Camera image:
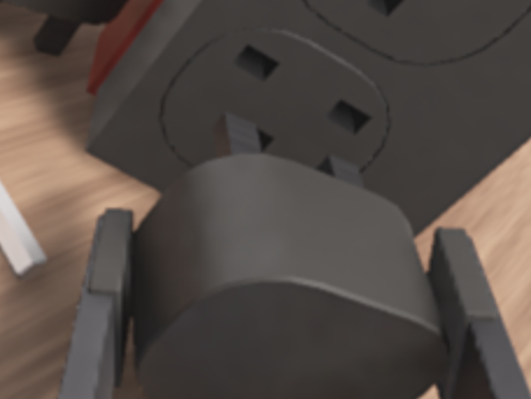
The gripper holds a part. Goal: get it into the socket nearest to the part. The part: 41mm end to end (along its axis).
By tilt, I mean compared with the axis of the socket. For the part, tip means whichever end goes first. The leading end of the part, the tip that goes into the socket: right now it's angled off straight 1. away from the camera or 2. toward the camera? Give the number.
2

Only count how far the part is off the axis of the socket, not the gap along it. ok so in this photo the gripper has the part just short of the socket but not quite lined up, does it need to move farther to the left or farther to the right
farther to the right

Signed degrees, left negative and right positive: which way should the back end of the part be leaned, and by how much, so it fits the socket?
-7°

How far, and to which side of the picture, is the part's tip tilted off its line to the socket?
7° to the left

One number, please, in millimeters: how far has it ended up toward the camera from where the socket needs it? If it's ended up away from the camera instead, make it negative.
+2 mm

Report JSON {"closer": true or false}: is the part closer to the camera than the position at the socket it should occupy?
{"closer": true}

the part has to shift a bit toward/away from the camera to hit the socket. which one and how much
away, 2 mm

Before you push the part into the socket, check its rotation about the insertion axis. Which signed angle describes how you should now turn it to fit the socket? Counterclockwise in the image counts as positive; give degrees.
-2°

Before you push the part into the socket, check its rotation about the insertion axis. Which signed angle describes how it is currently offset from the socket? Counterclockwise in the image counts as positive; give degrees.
+2°

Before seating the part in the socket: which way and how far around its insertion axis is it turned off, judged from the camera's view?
counterclockwise 2°
